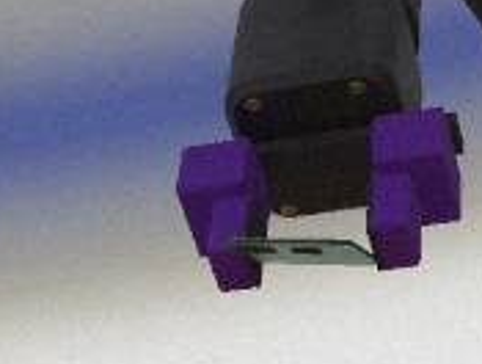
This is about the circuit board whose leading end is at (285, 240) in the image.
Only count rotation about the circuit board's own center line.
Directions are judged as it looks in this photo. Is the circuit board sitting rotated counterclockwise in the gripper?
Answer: no
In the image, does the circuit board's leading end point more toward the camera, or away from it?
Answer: toward
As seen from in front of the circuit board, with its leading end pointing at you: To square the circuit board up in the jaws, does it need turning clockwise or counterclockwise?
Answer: counterclockwise
